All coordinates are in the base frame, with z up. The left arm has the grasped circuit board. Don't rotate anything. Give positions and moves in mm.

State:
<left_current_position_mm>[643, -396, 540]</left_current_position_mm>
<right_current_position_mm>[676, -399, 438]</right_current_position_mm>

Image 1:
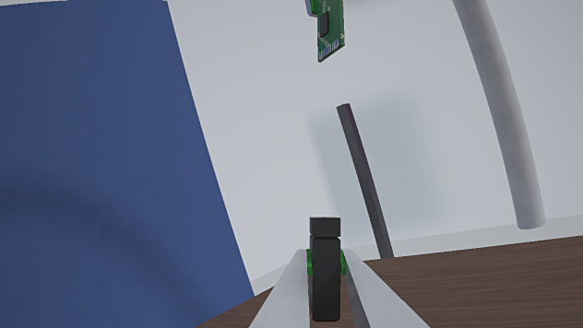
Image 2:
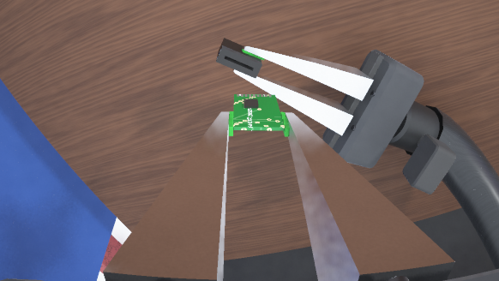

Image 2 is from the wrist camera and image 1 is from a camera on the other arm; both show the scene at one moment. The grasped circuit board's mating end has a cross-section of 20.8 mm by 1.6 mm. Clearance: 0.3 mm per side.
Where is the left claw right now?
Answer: [643, -396, 540]
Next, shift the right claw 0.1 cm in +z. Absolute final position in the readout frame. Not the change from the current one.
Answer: [676, -399, 439]
